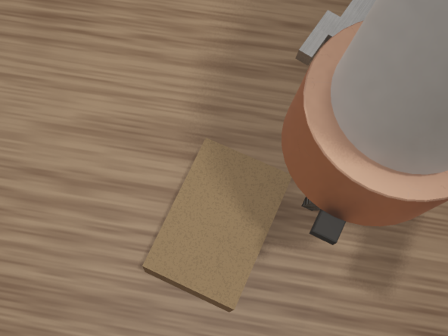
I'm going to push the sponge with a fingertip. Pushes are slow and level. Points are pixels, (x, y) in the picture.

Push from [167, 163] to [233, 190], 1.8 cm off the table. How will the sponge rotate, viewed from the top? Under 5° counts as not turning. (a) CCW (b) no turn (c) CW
c
